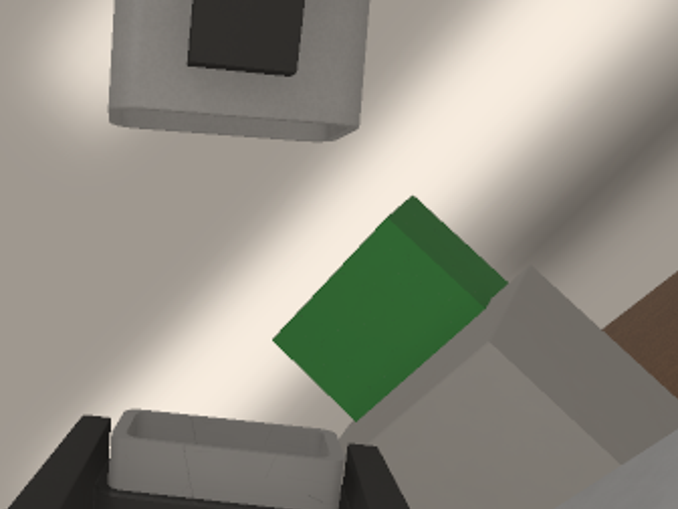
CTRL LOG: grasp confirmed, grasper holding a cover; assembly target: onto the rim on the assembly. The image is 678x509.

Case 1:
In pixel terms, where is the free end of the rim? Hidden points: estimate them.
[228, 433]
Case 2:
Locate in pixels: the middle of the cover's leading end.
[229, 126]
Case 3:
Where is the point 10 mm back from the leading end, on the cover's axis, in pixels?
[232, 79]
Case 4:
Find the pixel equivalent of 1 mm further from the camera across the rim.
1.3
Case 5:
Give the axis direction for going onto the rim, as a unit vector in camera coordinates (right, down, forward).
[-0.09, 0.98, 0.16]
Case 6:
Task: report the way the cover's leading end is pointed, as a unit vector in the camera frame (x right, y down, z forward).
[-0.06, 0.99, 0.09]
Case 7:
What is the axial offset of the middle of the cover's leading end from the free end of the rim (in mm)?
63.2
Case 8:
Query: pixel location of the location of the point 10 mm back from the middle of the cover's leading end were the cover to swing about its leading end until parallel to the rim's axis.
[233, 78]
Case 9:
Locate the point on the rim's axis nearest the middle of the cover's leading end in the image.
[259, 120]
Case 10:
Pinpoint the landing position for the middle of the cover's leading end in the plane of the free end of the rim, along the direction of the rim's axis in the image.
[202, 407]
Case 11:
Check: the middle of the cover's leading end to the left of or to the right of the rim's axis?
left
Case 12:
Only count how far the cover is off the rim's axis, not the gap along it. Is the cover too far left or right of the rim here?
left
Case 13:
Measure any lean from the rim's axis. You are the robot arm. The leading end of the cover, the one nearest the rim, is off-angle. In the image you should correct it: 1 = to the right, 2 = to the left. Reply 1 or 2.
2
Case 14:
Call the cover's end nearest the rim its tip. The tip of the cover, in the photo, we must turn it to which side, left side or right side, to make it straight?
left
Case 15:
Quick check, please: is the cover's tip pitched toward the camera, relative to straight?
Yes
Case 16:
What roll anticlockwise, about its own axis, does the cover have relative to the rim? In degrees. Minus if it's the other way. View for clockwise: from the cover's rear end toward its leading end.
9
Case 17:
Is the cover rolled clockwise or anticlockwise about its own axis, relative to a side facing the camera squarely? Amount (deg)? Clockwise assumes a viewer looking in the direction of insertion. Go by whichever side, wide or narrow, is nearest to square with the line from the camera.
7° anticlockwise
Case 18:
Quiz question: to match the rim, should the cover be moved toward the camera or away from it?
Toward it
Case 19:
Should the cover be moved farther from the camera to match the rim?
No
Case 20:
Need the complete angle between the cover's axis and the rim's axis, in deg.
4
